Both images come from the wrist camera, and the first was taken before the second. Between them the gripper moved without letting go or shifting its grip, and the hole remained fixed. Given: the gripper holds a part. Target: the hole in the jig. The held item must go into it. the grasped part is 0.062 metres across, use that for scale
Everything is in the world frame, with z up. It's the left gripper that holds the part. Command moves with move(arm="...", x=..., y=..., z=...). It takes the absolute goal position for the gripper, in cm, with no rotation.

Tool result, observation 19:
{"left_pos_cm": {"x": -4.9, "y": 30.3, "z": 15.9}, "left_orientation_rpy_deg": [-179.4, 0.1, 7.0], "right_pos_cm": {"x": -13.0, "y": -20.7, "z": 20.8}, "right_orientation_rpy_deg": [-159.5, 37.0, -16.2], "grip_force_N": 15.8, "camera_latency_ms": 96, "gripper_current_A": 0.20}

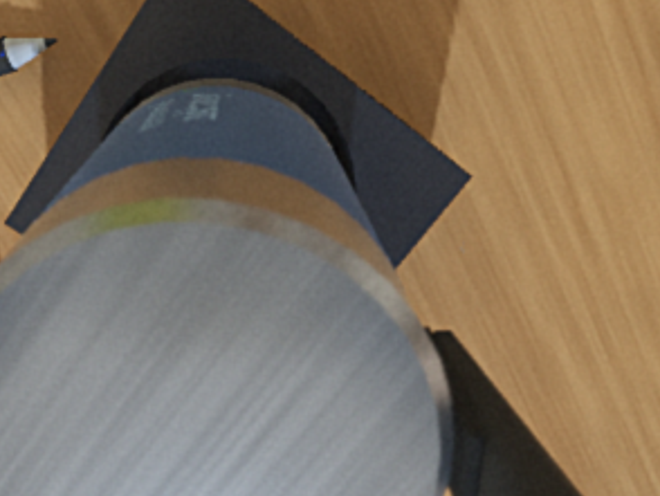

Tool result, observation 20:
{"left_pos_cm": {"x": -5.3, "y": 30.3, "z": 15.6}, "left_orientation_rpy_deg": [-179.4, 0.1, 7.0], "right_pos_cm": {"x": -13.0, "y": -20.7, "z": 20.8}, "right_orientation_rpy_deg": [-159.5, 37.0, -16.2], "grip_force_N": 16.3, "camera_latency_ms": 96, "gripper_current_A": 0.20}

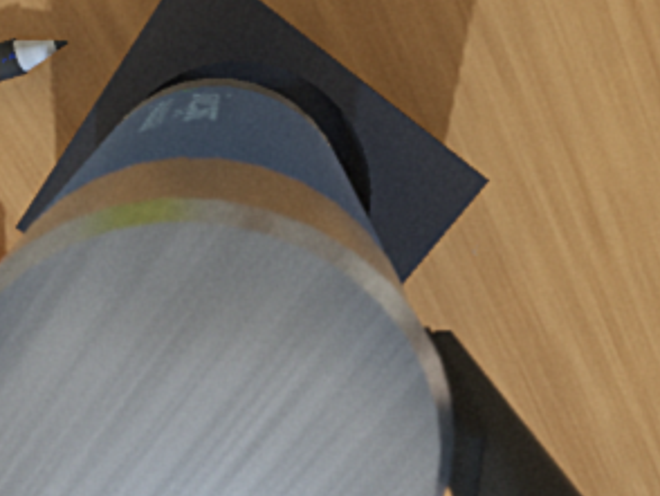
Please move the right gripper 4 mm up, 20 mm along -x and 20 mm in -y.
move(arm="right", x=-15.0, y=-22.7, z=21.2)
